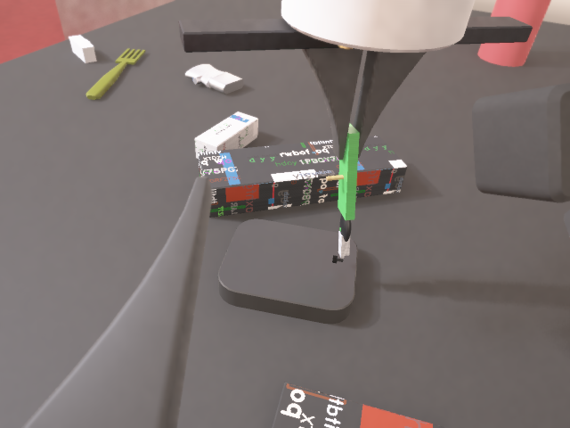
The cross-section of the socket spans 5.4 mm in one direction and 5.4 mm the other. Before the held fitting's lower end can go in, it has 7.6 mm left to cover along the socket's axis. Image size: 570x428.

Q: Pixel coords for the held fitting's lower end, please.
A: (344, 254)

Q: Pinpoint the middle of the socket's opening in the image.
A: (338, 259)

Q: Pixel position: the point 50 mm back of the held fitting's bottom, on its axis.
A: (348, 159)

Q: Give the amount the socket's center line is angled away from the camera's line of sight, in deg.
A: 46 deg

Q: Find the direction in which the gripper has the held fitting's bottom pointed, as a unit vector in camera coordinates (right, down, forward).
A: [0.03, 0.86, 0.50]

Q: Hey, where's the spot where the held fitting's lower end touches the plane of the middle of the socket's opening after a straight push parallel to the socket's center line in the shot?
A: (341, 265)

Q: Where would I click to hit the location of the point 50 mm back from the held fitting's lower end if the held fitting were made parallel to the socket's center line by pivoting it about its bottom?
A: (363, 168)

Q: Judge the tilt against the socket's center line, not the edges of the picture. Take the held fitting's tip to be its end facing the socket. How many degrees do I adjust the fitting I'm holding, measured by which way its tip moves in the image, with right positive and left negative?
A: -8°

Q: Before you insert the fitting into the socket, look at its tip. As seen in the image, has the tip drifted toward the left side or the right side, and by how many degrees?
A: The right side, 8 degrees

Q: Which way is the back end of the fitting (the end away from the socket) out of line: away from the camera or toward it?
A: Away from the camera

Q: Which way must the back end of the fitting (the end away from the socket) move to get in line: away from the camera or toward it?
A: Toward it

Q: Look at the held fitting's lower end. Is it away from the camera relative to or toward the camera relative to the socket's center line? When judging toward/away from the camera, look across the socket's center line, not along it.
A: Toward

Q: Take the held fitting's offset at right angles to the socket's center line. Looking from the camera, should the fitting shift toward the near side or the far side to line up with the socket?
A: Far side

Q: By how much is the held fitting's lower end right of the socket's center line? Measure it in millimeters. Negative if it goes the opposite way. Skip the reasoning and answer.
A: 2.5

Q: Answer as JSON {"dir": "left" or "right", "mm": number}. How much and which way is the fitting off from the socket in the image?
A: {"dir": "right", "mm": 2.5}

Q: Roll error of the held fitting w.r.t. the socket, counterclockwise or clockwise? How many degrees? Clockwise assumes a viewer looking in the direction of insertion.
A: Can't tell exactly from this view: somewhere between 15 deg counterclockwise and 50 deg counterclockwise. A closer look or another angle would help.
